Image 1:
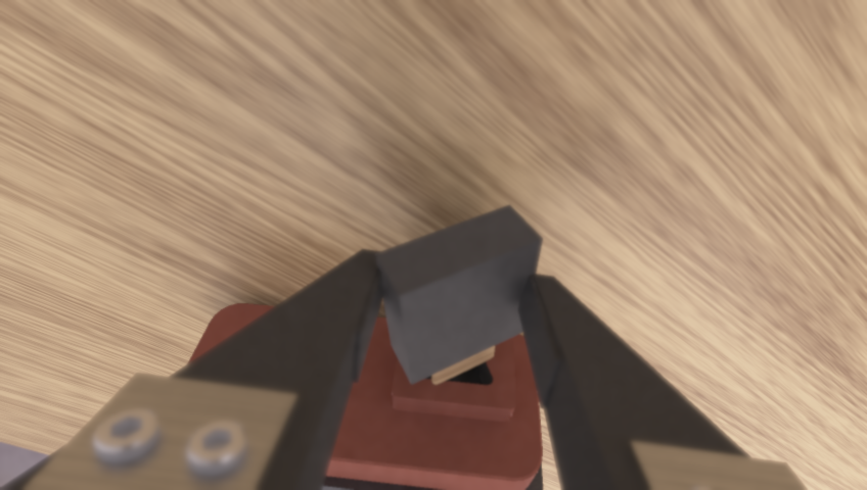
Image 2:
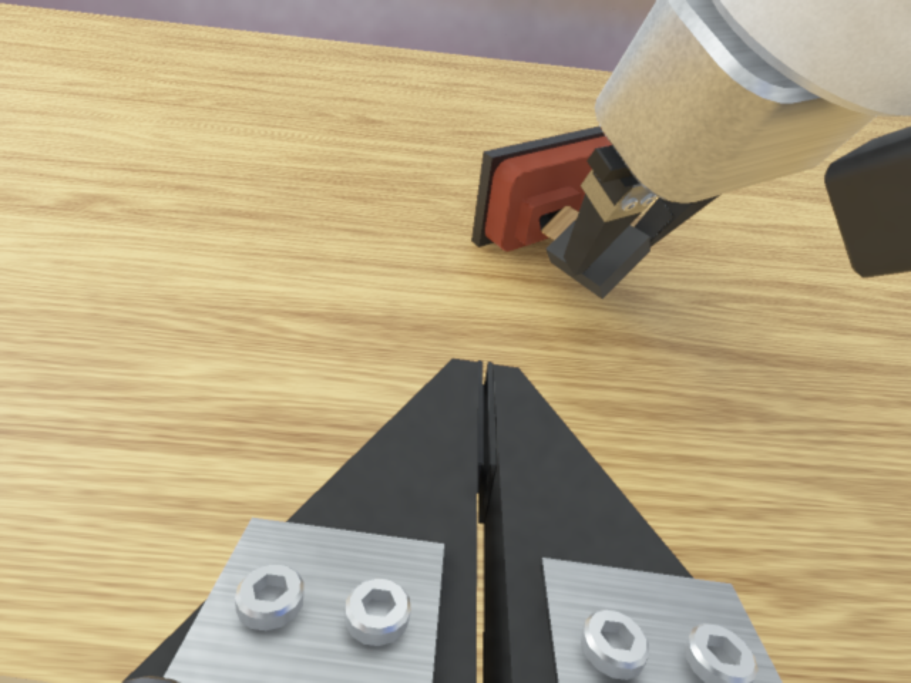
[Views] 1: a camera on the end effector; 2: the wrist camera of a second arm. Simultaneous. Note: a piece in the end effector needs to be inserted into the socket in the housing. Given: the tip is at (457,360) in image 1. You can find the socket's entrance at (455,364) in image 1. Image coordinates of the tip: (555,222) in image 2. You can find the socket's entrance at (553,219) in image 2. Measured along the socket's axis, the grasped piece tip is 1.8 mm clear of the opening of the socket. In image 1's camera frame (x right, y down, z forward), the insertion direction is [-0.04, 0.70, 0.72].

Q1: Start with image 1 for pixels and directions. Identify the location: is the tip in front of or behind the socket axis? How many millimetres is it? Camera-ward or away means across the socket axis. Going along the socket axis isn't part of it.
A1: 0 mm
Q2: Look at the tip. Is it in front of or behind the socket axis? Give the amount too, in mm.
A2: 0 mm
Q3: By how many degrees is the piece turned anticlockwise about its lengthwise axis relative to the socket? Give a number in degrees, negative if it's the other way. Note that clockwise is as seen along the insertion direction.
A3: +32
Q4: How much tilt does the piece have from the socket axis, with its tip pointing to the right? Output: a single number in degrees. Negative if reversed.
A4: +4
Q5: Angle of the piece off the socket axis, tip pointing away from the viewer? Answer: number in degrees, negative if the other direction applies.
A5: 0
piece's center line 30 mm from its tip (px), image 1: (459,280)
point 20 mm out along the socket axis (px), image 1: (463,318)
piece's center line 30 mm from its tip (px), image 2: (607,256)
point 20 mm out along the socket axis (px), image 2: (584,242)
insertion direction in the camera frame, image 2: [-0.57, -0.61, 0.56]
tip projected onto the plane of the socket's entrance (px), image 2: (552,220)
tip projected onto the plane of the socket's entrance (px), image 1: (457,363)
